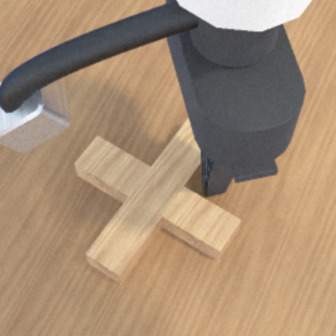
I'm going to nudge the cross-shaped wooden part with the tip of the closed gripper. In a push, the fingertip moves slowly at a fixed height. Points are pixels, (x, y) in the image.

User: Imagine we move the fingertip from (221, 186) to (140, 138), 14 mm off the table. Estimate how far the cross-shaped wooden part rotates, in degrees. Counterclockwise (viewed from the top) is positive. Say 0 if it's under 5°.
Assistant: 44
